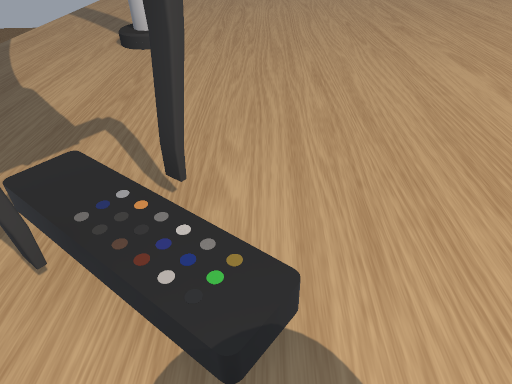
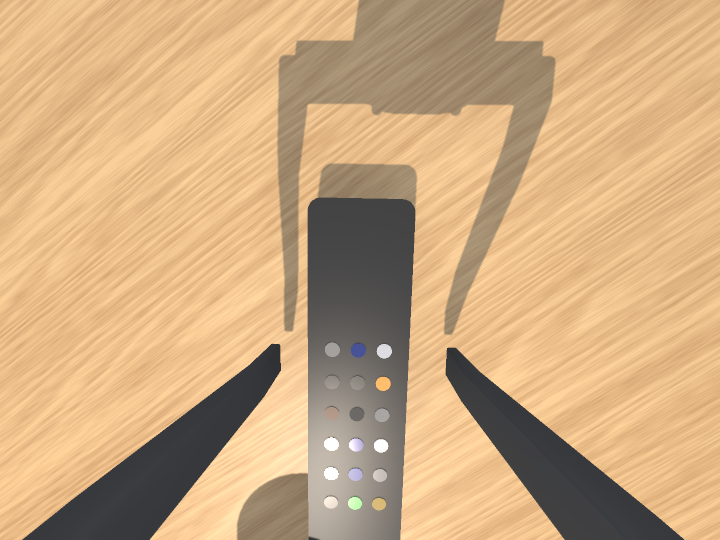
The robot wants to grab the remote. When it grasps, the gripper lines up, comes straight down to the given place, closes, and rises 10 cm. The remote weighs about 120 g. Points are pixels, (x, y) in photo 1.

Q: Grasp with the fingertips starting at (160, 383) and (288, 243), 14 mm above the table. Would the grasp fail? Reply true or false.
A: false

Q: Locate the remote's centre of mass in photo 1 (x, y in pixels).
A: (130, 234)
